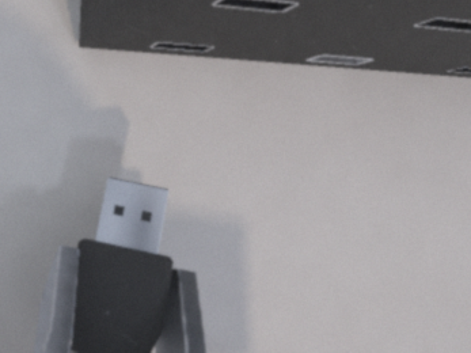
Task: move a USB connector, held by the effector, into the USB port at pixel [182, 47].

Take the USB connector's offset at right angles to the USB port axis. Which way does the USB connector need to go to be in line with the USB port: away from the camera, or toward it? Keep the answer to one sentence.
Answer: It needs to go away from the camera.

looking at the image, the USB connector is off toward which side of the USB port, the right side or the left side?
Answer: the left side

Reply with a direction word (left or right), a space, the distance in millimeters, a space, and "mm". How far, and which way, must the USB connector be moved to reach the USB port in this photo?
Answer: right 8.9 mm

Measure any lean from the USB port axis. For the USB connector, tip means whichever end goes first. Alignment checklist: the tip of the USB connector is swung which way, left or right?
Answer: right

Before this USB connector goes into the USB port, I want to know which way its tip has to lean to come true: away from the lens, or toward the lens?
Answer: Toward the lens

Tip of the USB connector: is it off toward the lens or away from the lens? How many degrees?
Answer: Away from the lens, 4°
